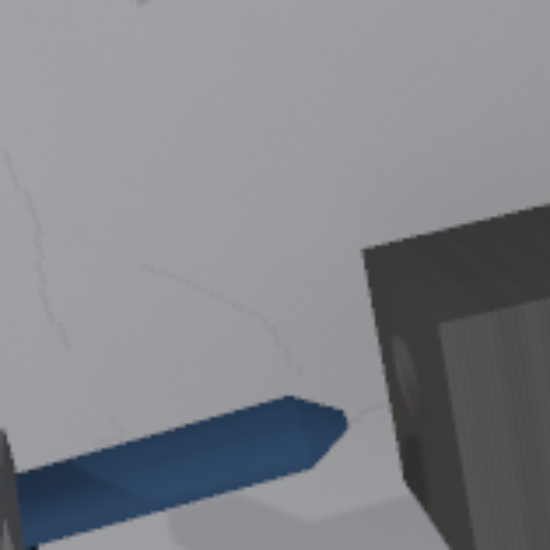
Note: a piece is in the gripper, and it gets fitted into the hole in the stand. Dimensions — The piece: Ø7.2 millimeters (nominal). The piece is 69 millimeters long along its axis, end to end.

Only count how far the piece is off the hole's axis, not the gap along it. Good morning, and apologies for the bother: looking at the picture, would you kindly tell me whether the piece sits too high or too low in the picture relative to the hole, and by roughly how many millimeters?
Too low, by 2.5 mm
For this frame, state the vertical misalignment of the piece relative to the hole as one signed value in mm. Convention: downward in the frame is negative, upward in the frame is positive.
-2.5 mm
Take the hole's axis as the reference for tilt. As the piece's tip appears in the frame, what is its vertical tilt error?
Tip tilted up
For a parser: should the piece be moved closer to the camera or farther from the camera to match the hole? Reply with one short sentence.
It should be moved farther from the camera.
